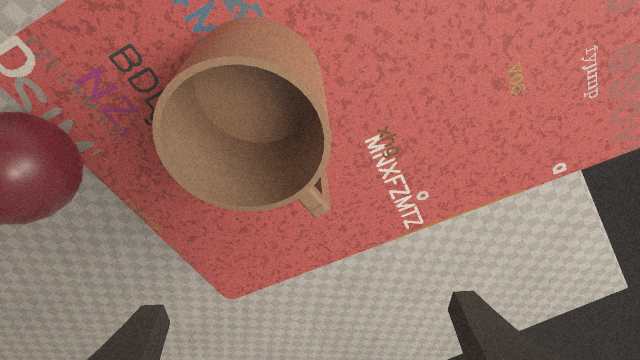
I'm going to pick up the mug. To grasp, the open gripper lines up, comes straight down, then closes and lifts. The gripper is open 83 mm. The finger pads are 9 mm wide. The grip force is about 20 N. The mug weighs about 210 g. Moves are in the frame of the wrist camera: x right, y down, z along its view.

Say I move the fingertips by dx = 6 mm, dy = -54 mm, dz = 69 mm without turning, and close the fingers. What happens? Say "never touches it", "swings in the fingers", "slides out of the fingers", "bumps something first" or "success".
never touches it
